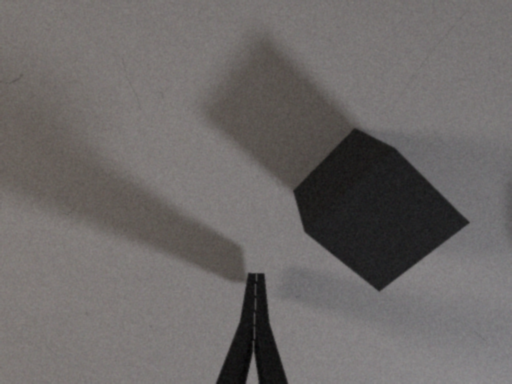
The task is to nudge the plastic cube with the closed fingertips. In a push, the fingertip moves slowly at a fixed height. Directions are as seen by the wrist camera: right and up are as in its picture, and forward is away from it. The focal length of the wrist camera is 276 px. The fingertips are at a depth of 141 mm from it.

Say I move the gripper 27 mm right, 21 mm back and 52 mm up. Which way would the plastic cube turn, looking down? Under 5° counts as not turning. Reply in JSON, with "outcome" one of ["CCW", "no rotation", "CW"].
{"outcome": "CW"}

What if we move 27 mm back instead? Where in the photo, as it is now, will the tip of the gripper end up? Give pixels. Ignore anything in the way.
(255, 310)
